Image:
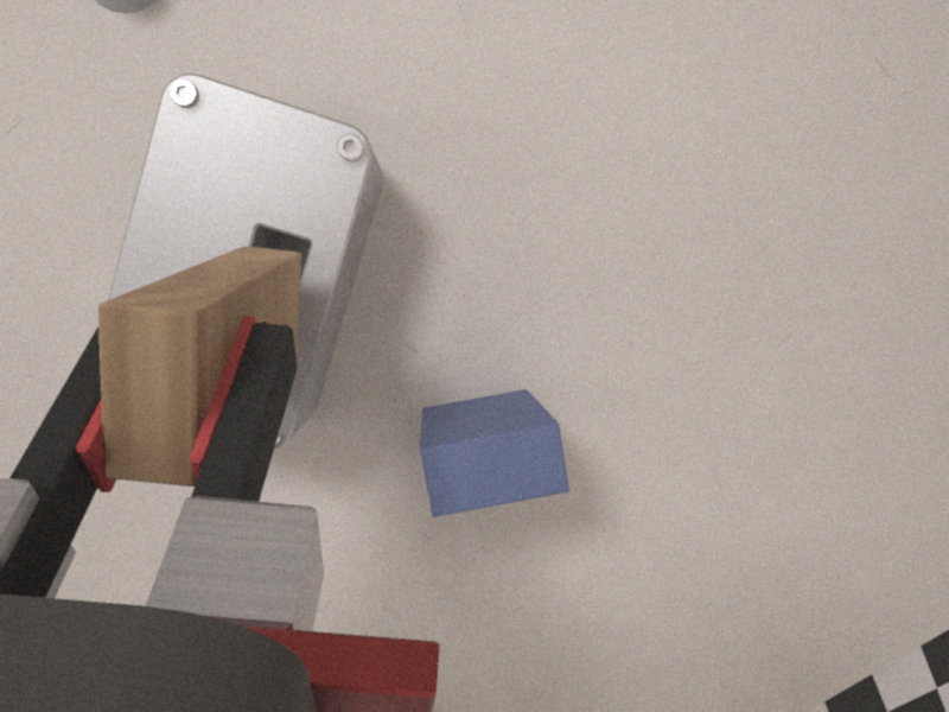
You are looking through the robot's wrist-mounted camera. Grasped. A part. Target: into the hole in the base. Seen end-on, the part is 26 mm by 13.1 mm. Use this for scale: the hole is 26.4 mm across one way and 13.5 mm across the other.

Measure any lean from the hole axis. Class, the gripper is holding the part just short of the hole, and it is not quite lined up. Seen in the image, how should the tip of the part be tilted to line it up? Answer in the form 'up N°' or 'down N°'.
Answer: down 10°
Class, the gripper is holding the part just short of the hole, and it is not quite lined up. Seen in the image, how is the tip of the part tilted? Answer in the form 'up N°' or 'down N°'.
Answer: up 10°
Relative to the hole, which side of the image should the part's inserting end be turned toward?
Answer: Left
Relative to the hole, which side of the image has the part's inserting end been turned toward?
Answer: Right
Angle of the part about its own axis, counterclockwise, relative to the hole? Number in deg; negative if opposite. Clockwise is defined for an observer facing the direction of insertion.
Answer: +11
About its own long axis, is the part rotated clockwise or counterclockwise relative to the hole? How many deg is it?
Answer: 11° counterclockwise
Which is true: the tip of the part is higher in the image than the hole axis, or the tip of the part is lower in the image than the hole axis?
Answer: lower
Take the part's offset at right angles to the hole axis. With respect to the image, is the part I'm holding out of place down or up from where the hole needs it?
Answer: down
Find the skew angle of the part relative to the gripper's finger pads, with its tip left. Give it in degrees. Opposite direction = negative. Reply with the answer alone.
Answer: -1
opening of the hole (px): [269, 285]
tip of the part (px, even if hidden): [270, 306]
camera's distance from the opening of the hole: 17.6 cm
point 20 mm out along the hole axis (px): [247, 285]
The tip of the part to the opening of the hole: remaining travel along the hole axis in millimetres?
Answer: Hard to tell from nearly end-on: probably 6 to 24 mm. A look from the side would help.
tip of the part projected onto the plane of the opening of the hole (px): [282, 304]
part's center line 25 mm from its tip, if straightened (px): [239, 310]
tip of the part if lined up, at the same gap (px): [255, 285]
